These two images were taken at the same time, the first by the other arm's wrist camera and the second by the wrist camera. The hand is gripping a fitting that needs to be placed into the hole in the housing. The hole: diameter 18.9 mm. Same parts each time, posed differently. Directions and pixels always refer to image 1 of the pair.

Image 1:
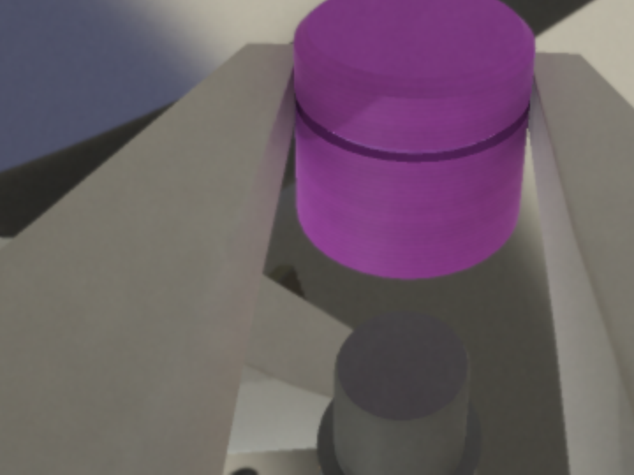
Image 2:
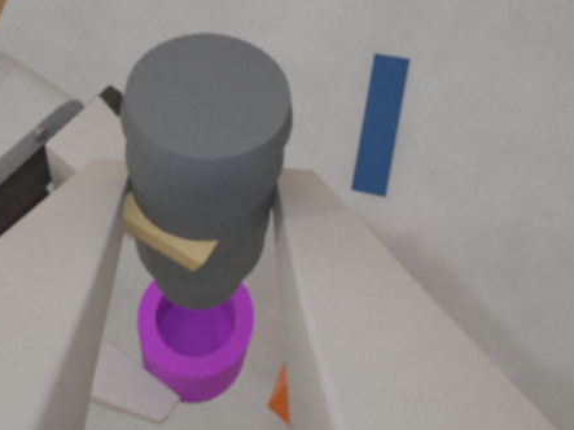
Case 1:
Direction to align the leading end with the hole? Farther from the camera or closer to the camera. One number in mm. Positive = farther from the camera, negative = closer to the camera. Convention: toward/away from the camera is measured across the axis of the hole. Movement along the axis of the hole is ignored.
0

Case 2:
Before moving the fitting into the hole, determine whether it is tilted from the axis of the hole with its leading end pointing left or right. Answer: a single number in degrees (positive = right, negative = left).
0.0

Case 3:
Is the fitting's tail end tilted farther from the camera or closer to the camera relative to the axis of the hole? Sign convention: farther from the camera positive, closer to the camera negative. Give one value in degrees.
0.0

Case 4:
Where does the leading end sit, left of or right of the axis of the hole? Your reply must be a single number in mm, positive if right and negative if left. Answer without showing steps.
0
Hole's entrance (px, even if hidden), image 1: (409, 196)
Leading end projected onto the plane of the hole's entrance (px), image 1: (409, 197)

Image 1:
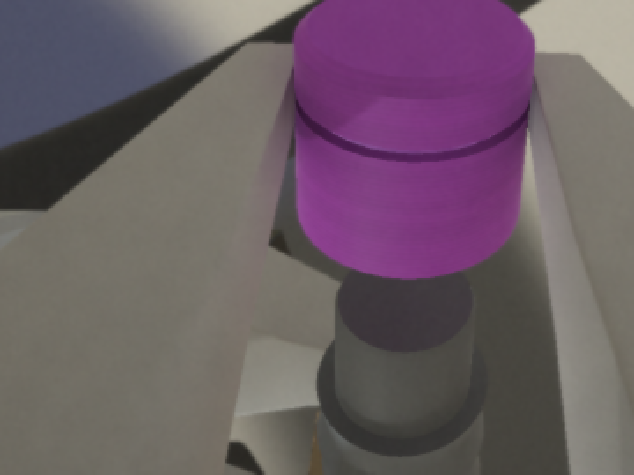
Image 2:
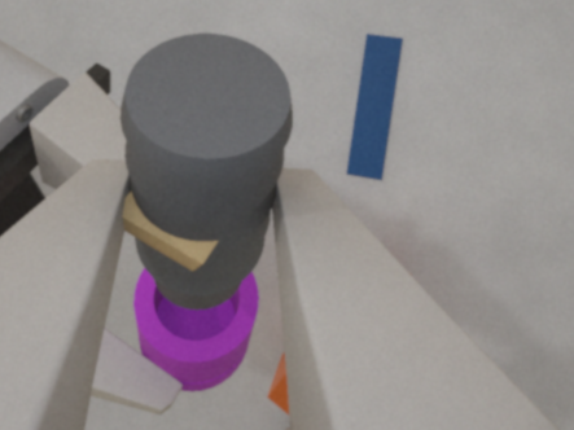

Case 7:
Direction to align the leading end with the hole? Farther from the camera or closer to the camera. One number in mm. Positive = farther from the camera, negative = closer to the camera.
0

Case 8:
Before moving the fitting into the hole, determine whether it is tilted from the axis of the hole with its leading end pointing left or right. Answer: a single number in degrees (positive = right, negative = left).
0.0

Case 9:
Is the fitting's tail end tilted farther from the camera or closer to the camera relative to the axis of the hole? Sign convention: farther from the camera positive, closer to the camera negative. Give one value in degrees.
0.0

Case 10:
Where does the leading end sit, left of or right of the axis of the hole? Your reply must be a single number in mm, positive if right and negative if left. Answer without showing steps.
0
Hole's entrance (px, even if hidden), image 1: (409, 196)
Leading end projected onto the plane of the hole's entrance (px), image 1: (409, 196)

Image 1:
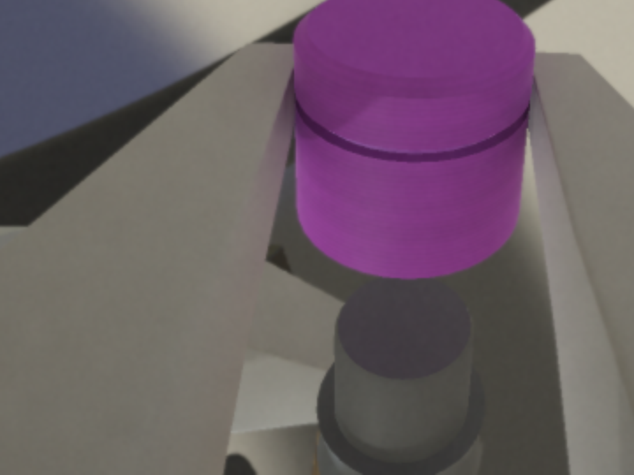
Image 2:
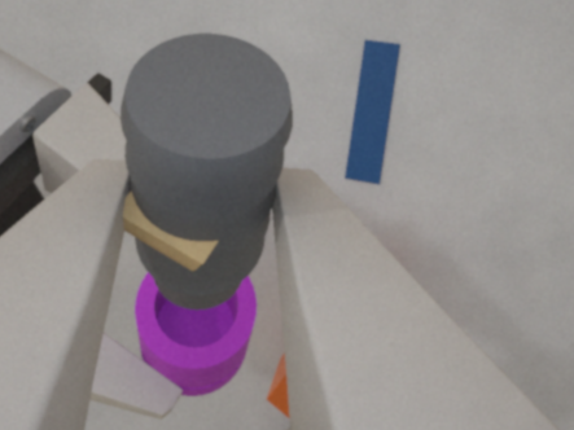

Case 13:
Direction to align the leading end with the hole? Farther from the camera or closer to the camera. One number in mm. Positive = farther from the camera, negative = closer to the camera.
0

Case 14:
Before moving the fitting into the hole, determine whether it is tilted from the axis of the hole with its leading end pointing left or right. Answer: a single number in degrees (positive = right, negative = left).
0.0

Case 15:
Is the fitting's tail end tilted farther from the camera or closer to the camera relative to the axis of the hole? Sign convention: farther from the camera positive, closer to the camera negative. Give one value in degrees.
0.0

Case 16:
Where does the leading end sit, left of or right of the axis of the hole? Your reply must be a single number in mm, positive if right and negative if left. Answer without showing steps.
0
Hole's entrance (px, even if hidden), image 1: (409, 196)
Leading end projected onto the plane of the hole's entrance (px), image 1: (409, 196)

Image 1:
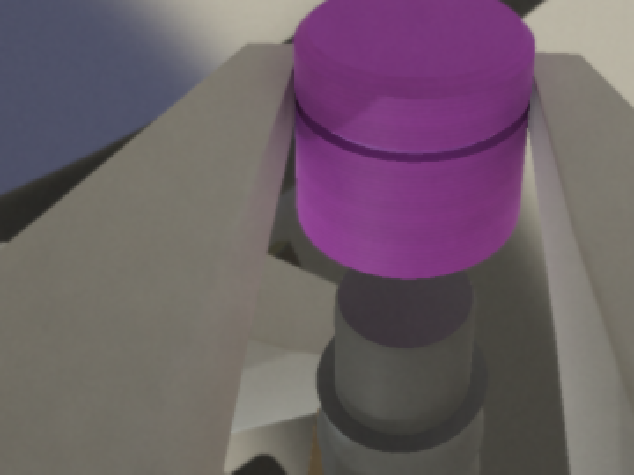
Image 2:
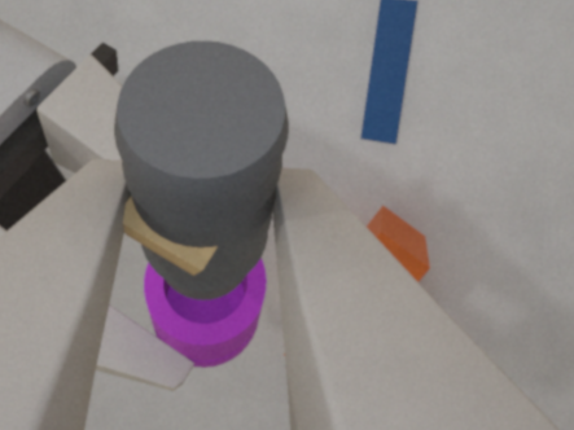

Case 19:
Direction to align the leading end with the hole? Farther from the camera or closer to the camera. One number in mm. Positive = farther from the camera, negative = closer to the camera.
0

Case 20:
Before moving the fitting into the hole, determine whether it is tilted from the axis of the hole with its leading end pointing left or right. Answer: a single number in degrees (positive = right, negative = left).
0.1

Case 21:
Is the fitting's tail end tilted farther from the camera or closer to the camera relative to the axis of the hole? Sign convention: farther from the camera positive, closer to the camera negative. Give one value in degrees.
-0.1

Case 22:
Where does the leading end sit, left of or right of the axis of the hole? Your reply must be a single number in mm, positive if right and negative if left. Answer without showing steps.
0
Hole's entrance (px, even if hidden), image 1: (409, 196)
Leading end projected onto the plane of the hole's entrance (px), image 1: (409, 196)
